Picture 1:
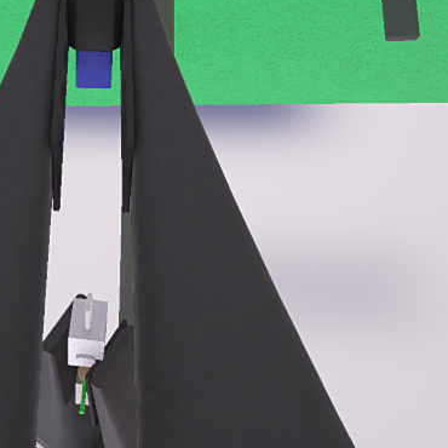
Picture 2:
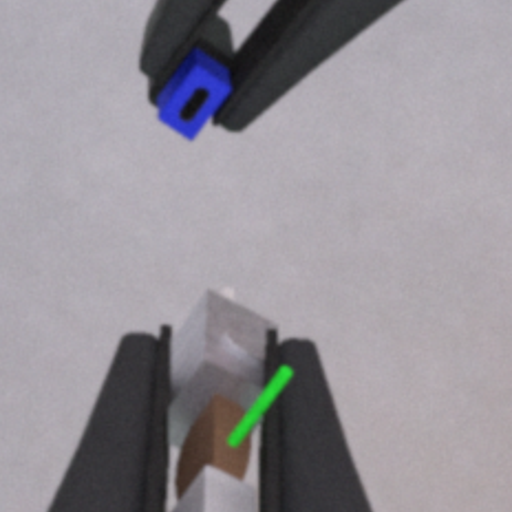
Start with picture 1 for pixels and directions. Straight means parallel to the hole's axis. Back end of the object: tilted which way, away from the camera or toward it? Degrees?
Away from the camera, 6°

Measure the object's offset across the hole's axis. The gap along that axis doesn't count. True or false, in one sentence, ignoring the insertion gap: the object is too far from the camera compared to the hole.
False, it is not too far from the camera.
